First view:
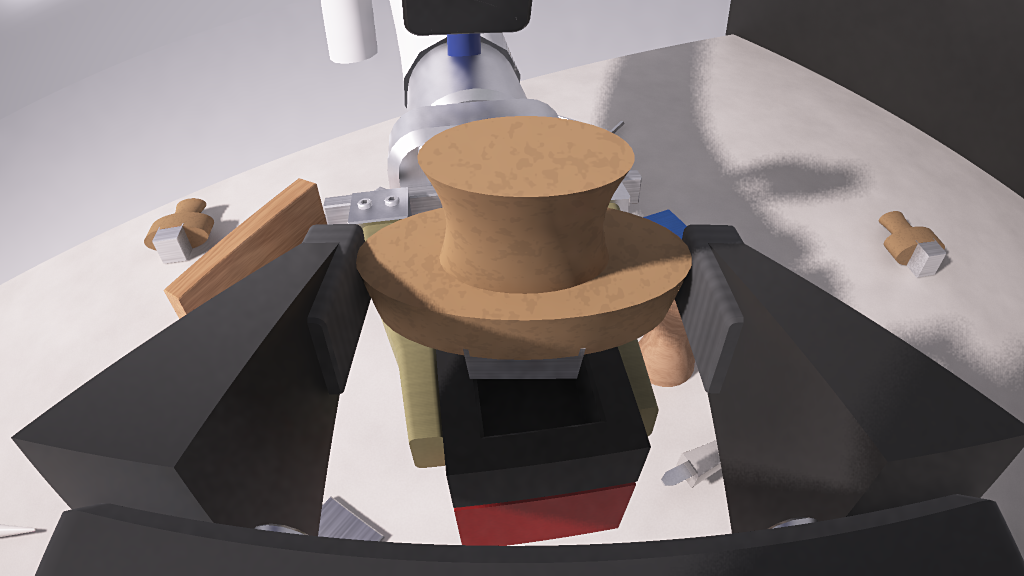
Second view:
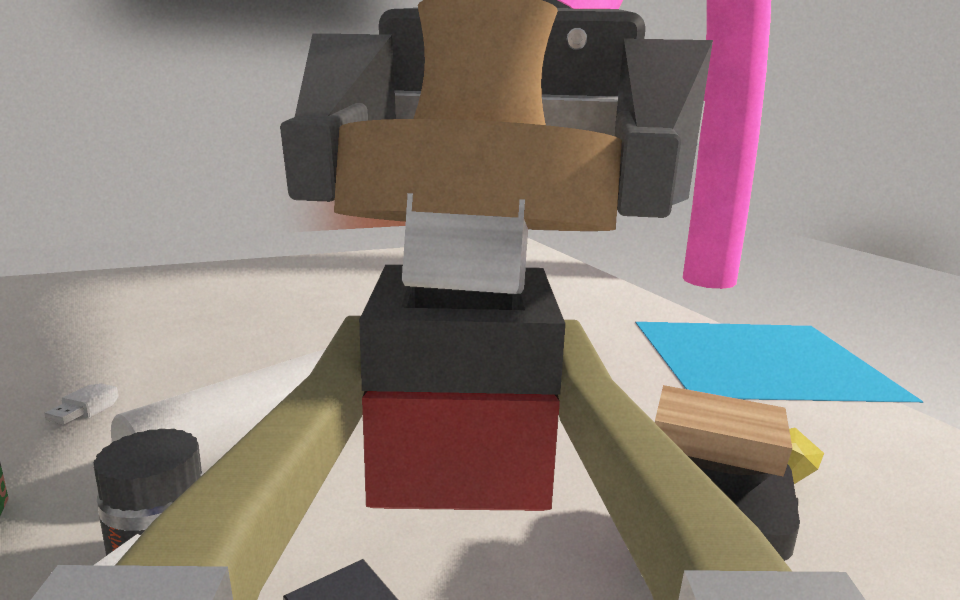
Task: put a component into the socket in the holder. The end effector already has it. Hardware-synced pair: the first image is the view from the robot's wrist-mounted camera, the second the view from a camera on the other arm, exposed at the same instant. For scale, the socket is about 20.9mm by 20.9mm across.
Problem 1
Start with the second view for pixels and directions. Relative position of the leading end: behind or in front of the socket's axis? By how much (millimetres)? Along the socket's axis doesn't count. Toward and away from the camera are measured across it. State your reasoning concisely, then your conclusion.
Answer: The second view: leading end at (467, 289), socket at (463, 290)
The first view: leading end at (522, 332), socket at (533, 380)
Let g be the gap along the axis, d the offset away from the second view's camera, and s the offset to the right in the second view
s ≈ 0.6 mm
In the second view it looks 0.0 mm out along the axis: 0.95 g + 0.3 d = 0.0
In the first view it looks 9.0 mm out along the axis: 0.6 g - 0.79 d - 0.16 s = 9.0
Solving: g = 2.9 mm, d = -9.3 mm
=> 9.3 mm in front
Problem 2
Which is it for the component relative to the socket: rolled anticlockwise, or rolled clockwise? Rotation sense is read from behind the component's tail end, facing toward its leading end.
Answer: Clockwise
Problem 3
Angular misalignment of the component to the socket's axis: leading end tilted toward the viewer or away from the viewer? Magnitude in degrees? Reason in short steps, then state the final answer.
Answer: If it were straight, the component would be seen about 72° from end-on
It's seen about 90° from end-on
Its tail end leans 90 - 72 = 18° away from the viewer, so its leading end points toward the viewer
=> 18° toward
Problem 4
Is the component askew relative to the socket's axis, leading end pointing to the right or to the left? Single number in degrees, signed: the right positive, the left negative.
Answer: -3
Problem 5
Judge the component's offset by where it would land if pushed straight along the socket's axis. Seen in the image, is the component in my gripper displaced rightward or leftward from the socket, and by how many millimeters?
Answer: Rightward, 0.6 mm
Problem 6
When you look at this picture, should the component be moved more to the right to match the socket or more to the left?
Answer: left
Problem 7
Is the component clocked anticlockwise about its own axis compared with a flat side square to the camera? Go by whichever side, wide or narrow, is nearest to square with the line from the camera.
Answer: No
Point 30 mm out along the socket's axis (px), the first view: (539, 257)
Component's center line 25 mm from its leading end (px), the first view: (524, 266)
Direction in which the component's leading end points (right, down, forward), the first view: [0.01, 0.47, 0.88]
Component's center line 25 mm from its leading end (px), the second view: (476, 151)
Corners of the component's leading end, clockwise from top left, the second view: (404, 285), (426, 286), (520, 293), (515, 293)
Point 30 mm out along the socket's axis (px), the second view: (466, 132)
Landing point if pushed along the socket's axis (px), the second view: (466, 305)
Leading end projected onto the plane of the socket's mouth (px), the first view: (522, 342)
